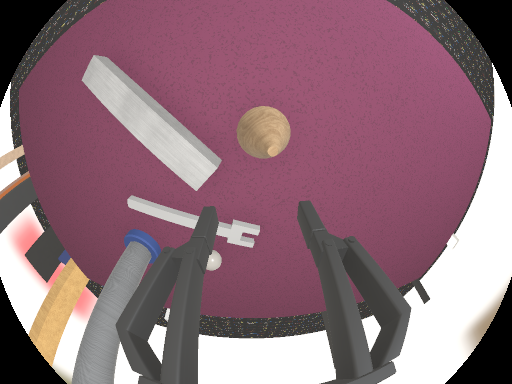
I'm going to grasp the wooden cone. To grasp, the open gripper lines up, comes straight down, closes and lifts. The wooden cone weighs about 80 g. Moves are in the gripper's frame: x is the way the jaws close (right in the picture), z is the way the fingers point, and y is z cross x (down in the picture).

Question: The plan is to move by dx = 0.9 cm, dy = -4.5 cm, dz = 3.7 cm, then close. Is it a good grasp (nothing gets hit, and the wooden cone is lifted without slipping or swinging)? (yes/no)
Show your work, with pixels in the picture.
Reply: Open fingertips: [227, 146] and [300, 143]
Their height above the table: 7.3 cm
Way in: clear.
The fingers overlap it by 2.2 cm from their tips.
Width at the pads: 2.1 cm
Once gripped, the pads press on it about 20° from head-on.
Weight: about 80 g
Center of mass: [265, 136], 0.1 cm horizontally from the middle of where it's gripped
The pads can hold that.
Answer: yes
